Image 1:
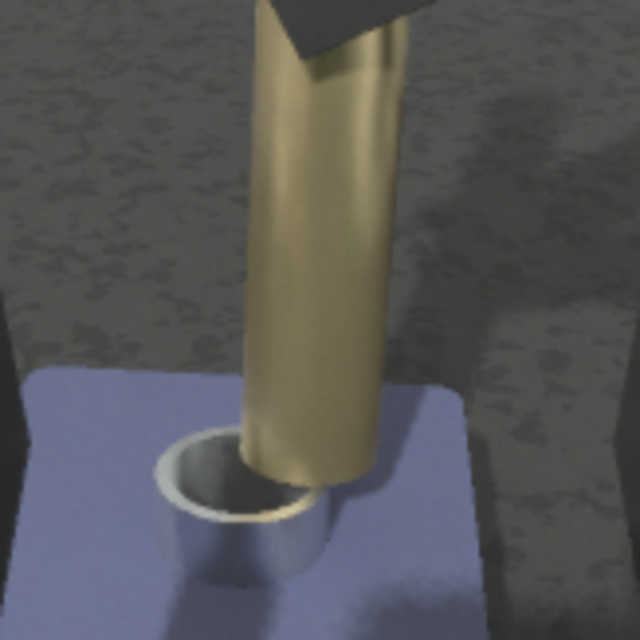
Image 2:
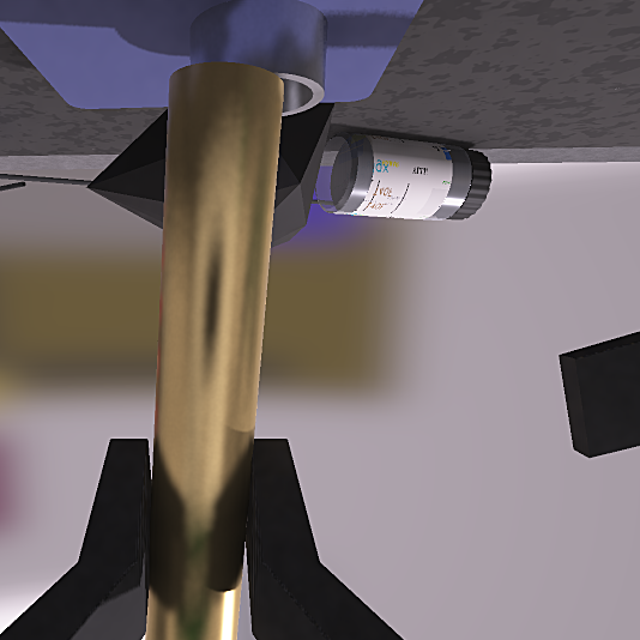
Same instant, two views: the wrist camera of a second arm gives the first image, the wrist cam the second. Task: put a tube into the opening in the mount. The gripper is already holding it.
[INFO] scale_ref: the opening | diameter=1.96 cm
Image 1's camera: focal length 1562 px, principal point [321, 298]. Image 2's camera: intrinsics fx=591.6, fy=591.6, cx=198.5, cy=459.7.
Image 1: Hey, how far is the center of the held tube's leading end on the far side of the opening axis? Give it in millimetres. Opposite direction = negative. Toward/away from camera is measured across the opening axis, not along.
4.7
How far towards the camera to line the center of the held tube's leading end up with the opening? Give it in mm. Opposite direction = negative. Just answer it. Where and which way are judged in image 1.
4.7
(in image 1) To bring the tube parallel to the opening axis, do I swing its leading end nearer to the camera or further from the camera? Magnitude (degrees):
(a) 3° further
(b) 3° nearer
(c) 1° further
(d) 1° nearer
a
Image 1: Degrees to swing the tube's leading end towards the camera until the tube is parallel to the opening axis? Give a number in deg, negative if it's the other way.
-3
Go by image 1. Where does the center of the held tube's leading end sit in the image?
[308, 451]
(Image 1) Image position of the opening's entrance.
[243, 472]
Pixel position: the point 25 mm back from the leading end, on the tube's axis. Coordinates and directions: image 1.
[318, 282]
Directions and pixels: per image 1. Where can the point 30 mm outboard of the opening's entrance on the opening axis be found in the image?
[248, 270]
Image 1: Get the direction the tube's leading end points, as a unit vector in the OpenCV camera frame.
[-0.05, 0.92, 0.40]
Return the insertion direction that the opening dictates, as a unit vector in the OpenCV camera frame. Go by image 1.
[-0.05, 0.89, 0.45]
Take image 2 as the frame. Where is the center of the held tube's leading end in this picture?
[226, 85]
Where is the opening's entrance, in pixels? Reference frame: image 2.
[256, 98]
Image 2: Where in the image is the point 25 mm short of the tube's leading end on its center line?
[216, 247]
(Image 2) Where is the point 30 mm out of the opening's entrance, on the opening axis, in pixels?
[252, 276]
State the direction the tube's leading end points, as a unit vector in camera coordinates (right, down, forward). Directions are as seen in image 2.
[0.06, -0.97, -0.24]
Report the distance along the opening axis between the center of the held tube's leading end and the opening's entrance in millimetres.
0.7 mm
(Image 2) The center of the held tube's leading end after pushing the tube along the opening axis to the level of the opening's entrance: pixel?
[226, 80]
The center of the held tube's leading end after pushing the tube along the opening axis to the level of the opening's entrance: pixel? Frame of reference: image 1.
[308, 455]
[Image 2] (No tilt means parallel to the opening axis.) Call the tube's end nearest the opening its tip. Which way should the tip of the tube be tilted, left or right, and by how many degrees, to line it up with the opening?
Left, 3 degrees
